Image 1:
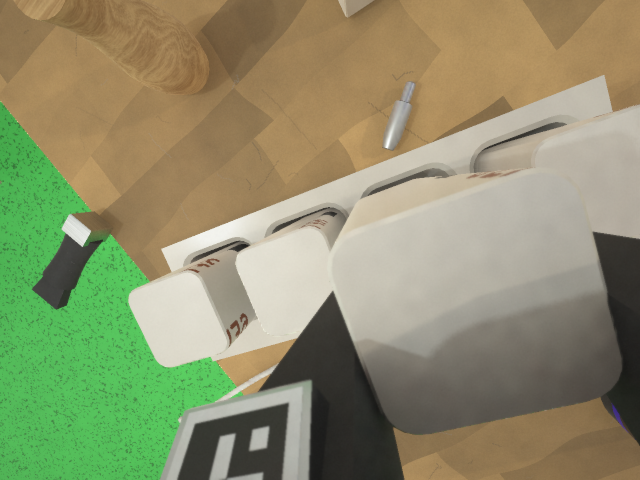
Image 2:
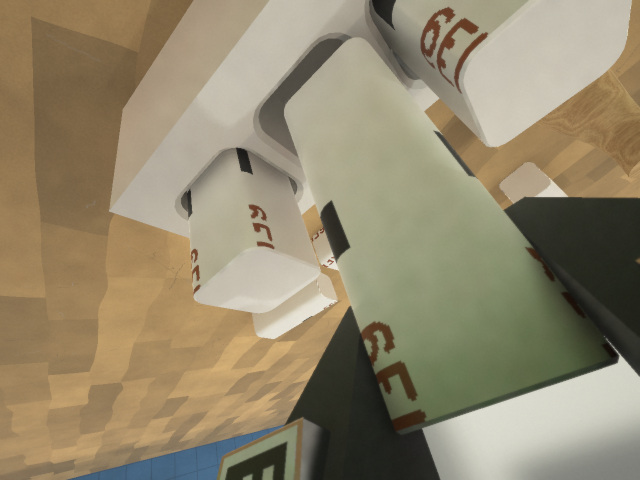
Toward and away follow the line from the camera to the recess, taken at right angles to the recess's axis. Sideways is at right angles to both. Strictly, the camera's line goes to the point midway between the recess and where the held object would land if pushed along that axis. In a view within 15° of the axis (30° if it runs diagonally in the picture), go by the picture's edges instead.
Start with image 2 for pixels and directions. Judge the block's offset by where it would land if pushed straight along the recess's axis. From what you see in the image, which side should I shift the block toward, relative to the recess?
The left
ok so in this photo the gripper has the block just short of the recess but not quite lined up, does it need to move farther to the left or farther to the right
farther to the left
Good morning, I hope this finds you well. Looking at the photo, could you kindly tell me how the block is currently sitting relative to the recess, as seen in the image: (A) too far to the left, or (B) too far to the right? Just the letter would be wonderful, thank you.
B
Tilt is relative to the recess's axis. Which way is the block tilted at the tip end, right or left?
Right
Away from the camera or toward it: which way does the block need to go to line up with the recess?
away
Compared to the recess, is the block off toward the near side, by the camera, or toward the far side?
Toward the near side, 1 mm.
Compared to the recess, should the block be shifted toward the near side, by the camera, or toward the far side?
Toward the far side, 1 mm.
